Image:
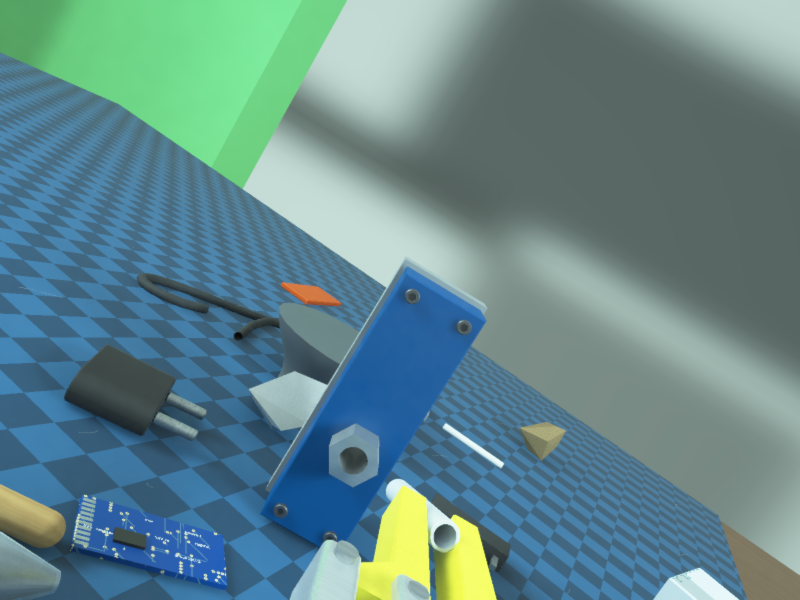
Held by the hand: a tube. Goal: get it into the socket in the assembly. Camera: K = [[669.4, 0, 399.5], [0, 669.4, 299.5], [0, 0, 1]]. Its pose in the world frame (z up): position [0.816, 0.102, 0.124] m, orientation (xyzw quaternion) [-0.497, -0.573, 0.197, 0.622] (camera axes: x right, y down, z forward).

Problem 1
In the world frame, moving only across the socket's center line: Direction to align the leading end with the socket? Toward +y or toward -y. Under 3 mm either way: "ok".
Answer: -y
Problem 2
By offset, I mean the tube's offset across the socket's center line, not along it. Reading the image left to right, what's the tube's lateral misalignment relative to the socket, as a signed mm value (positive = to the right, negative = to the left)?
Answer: +15.2 mm
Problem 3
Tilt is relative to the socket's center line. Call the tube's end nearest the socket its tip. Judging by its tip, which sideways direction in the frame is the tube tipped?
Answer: Left
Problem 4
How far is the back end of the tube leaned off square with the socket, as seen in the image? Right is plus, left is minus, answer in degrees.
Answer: 12°
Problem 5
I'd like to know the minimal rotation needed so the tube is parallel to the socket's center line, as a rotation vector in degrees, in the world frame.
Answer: [6, 18, -5]
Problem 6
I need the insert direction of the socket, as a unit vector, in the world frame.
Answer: [-0.94, 0.33, 0.00]
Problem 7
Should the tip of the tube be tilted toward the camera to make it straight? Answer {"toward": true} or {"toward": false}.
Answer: {"toward": true}
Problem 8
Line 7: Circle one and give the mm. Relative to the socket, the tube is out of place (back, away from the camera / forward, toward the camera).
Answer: Back, away from the camera, 2.7 mm
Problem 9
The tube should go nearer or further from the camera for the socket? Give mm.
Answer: Nearer, 2.7 mm.
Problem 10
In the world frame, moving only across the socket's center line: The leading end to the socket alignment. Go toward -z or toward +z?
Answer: -z
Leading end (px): (397, 491)
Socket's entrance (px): (353, 460)
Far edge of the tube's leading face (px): (396, 503)
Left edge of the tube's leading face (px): (386, 490)
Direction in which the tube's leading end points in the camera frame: [-0.22, 0.07, 0.97]
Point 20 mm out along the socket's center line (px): (347, 488)
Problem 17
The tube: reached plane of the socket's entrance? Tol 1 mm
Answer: No
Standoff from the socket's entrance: 12.2 mm
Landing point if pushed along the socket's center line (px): (398, 474)
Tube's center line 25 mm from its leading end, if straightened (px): (395, 532)
